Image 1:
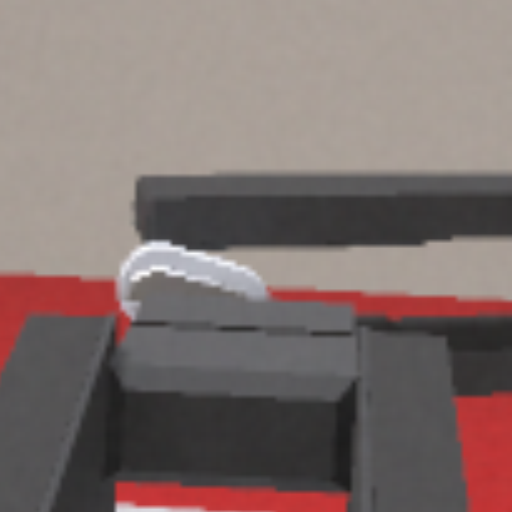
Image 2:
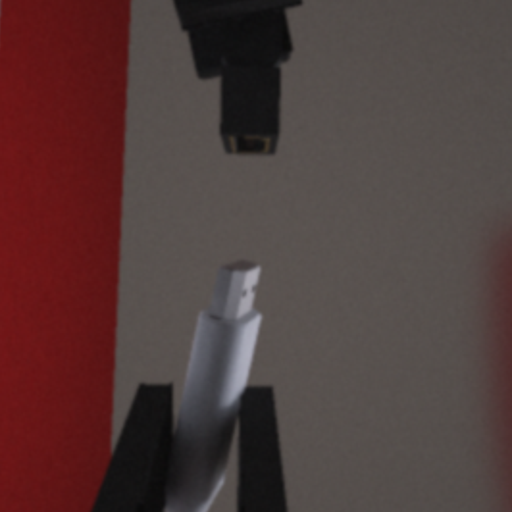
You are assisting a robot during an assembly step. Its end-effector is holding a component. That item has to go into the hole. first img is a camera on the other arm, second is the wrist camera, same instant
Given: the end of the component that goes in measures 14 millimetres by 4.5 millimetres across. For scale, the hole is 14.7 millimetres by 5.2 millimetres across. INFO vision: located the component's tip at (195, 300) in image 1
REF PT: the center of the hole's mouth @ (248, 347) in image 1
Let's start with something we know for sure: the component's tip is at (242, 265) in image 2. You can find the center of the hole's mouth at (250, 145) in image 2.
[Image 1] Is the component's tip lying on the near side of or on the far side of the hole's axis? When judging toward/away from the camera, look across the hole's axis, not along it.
Far side
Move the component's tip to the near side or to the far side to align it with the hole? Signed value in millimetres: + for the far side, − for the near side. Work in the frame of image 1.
-2.5
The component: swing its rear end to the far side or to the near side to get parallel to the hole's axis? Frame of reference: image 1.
Near side
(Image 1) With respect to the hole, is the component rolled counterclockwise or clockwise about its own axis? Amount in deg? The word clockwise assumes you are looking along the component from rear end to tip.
Counterclockwise, 14°
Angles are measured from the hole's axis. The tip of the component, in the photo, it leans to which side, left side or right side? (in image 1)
right
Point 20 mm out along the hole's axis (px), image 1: (259, 296)
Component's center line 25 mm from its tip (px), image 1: (190, 290)
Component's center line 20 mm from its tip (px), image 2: (220, 368)
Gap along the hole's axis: 20.3 mm
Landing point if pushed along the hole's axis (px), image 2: (245, 152)
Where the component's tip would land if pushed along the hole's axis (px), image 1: (174, 353)
